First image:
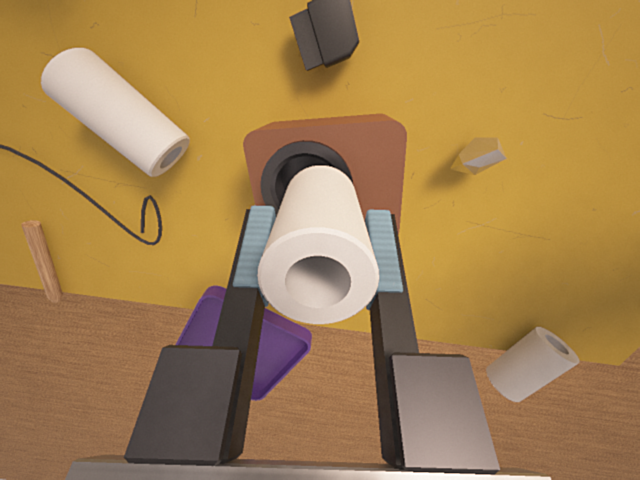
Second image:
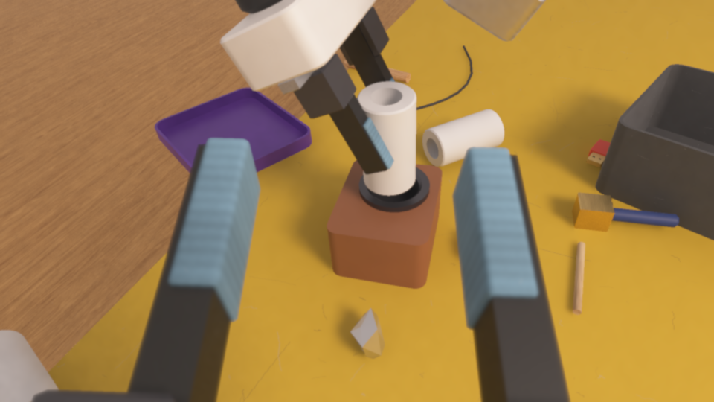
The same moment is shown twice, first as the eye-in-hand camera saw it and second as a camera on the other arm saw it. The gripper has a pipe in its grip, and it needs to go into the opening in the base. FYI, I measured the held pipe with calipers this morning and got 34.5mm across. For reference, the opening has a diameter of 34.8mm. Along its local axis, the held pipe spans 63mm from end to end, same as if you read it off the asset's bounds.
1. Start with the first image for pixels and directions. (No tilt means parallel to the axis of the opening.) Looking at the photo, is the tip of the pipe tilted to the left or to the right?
To the left.

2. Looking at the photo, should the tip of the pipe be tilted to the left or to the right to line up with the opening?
To the right.

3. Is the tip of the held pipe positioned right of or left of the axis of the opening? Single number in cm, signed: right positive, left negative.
0.8
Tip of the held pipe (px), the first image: (320, 201)
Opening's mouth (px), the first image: (306, 190)
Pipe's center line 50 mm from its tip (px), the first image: (318, 258)
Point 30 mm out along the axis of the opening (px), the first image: (298, 213)
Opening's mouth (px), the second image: (394, 183)
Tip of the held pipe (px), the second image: (389, 177)
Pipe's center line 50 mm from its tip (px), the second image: (387, 115)
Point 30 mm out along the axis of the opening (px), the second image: (394, 148)
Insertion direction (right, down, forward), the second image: [0.05, 0.75, 0.66]
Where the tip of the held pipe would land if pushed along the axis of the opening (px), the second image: (389, 191)
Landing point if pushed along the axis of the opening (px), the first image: (322, 192)
